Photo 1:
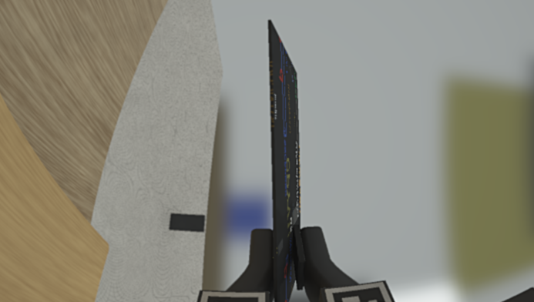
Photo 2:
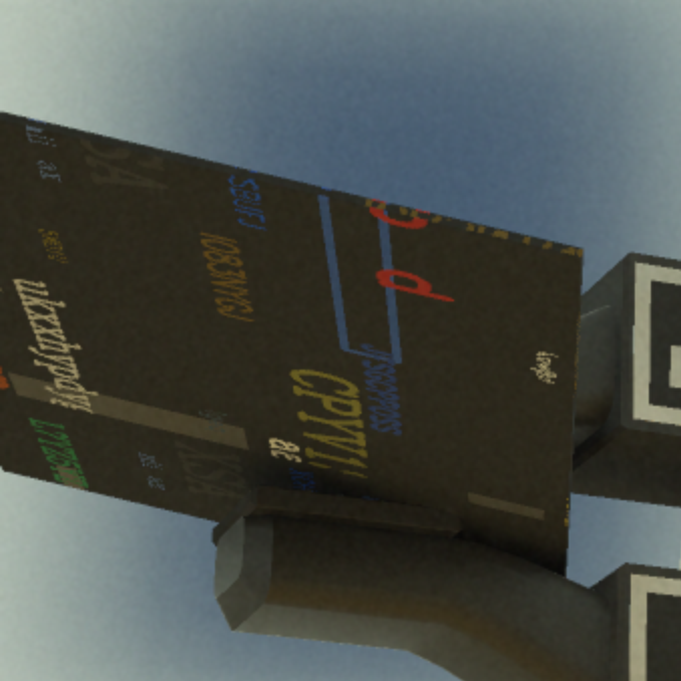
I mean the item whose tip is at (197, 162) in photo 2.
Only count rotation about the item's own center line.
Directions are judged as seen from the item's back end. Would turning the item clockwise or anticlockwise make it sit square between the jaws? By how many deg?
clockwise, 13 degrees
